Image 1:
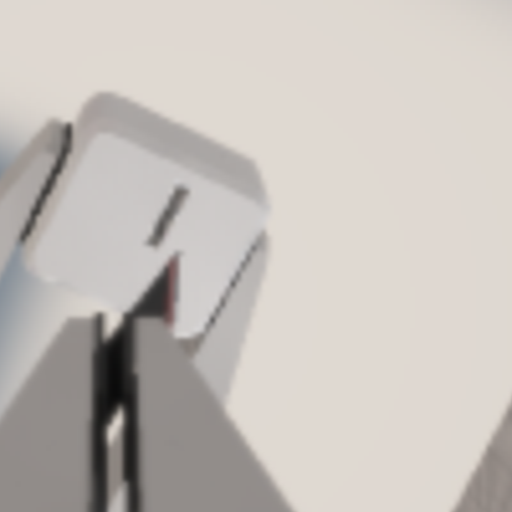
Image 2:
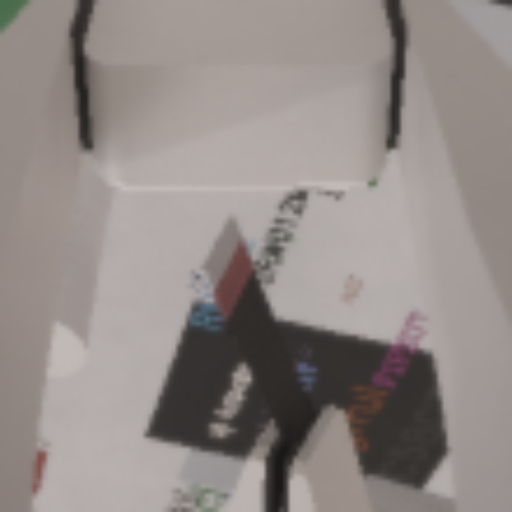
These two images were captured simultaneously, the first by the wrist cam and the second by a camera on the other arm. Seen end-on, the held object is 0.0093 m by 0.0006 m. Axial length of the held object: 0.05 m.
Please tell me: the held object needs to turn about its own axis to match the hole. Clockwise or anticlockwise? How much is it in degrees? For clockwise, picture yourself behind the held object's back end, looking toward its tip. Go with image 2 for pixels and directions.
25° clockwise

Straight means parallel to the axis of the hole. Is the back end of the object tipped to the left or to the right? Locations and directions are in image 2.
right

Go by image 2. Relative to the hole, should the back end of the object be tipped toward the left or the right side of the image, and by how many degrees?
Toward the left side, 15 degrees

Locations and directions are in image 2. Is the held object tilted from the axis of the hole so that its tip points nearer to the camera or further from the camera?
Nearer

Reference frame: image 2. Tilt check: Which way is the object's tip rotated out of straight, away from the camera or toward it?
The tip is rotated 7° toward the camera.

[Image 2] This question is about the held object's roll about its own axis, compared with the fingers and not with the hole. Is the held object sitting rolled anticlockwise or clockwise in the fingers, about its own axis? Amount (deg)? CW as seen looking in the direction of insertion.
3° clockwise
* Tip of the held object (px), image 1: [176, 285]
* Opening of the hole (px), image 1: [167, 216]
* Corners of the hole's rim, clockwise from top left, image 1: [178, 184], [189, 190], [157, 248], [146, 243]
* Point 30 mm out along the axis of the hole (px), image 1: [177, 304]
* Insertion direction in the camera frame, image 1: [-0.03, -0.43, 0.90]
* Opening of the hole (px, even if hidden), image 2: [226, 104]
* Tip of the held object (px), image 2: [217, 242]
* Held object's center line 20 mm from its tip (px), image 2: [259, 337]
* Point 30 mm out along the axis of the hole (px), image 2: [229, 294]
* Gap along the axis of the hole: 19.5 mm
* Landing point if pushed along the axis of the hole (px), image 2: [215, 112]
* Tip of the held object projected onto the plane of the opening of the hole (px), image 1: [170, 230]
